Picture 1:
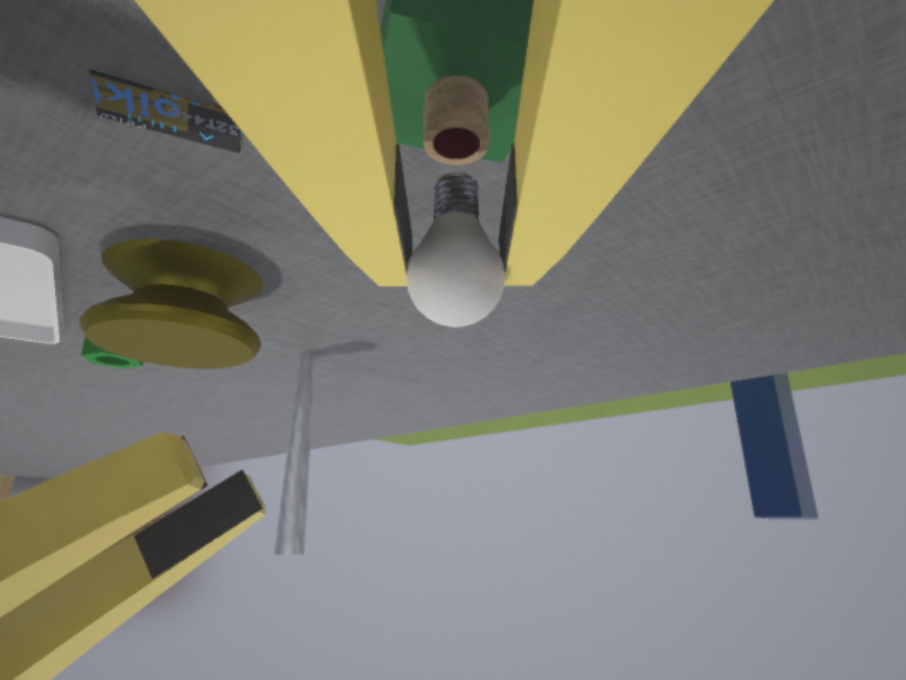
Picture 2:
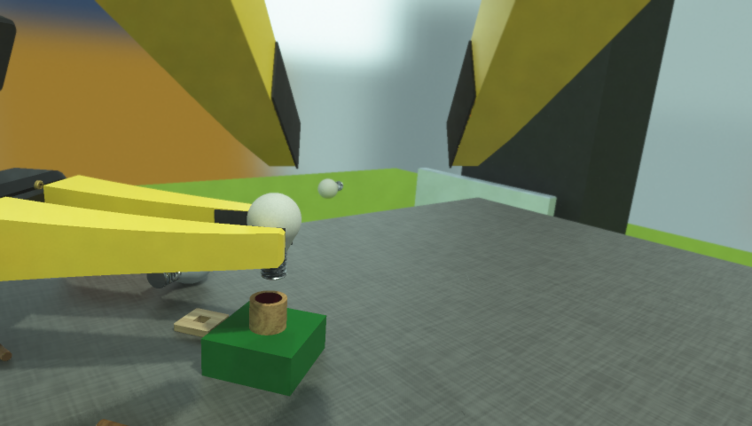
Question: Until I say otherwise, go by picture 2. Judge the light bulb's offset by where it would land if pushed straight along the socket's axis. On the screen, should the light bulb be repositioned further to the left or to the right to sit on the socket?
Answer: It should be repositioned further to the left.
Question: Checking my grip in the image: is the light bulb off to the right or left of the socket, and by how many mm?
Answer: Right, 2.0 mm
